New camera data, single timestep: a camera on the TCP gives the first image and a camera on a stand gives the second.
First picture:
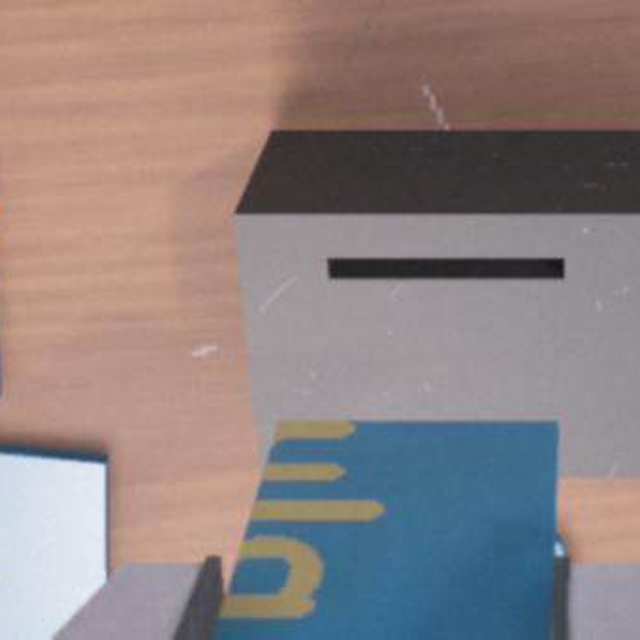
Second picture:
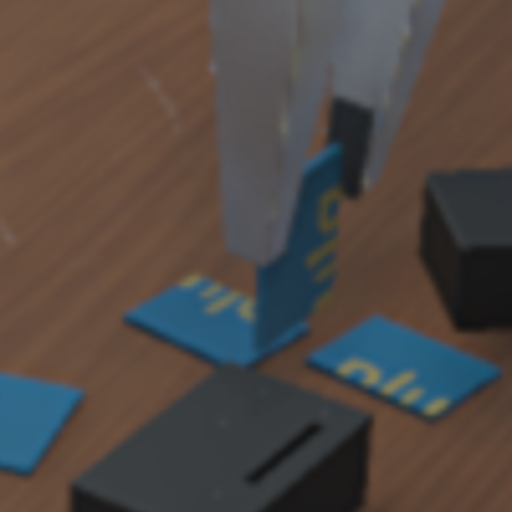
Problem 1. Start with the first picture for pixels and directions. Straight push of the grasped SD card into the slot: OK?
Yes. It's lined up and straight, so push it straight in.
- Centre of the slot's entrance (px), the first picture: [446, 269]
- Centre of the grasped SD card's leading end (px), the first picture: [419, 429]
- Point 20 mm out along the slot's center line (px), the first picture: [428, 376]
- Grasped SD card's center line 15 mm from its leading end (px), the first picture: [400, 543]
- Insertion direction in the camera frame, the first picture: [0.00, -0.41, 0.91]
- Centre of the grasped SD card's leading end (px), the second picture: [292, 324]
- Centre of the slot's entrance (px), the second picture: [284, 452]
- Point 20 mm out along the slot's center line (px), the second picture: [290, 363]
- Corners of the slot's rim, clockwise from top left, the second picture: [243, 480], [313, 422], [324, 426], [255, 484]
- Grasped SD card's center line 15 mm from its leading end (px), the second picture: [297, 253]
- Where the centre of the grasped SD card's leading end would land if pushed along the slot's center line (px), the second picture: [284, 453]
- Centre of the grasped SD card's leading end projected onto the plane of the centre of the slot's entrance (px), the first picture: [446, 268]
